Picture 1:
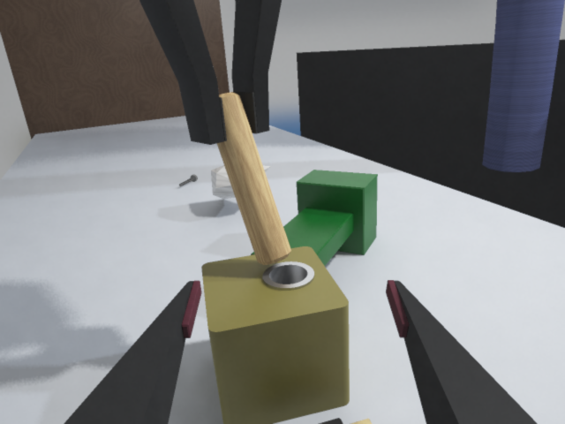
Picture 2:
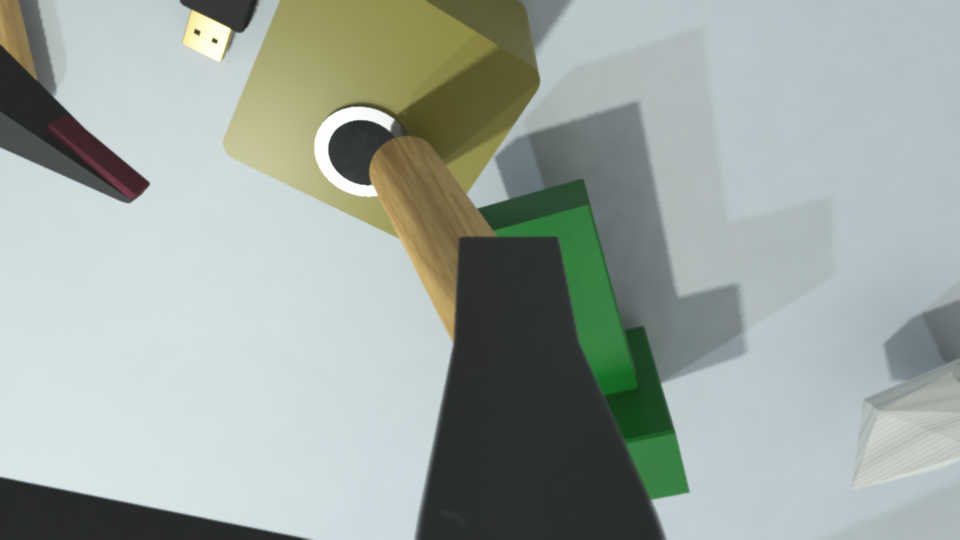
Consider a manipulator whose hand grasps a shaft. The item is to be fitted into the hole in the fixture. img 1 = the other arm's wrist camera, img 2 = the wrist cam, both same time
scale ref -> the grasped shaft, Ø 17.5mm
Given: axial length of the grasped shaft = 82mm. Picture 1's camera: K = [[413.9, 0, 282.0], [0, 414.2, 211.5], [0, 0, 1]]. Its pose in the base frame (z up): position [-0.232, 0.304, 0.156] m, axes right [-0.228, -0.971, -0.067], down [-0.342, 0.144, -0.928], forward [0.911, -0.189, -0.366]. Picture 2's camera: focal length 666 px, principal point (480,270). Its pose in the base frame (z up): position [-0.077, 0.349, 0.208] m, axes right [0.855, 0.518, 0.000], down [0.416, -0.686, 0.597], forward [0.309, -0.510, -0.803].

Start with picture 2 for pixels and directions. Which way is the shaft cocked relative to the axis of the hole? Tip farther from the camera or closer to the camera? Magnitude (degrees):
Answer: 7 degrees farther
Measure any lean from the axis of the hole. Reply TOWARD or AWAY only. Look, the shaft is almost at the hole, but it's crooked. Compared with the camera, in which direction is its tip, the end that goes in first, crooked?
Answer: AWAY
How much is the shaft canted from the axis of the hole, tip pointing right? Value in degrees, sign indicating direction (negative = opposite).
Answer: -20
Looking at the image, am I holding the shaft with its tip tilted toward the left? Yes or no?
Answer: Yes
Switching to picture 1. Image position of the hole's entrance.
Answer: (288,274)
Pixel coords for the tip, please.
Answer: (275,259)
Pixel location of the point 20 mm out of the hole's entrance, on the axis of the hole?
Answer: (285,236)
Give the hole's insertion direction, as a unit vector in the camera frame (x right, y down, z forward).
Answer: [0.07, 0.93, 0.37]
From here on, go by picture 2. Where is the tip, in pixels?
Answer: (402,165)
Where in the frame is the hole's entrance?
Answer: (364,153)
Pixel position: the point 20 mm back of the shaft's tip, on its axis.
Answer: (425,204)
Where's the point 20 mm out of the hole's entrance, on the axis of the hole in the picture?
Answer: (352,193)
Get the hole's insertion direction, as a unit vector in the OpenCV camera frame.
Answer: [0.00, -0.60, 0.80]
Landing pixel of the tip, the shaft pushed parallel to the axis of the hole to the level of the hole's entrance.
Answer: (403,158)
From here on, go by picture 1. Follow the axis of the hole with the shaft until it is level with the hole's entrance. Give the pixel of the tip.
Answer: (276,266)
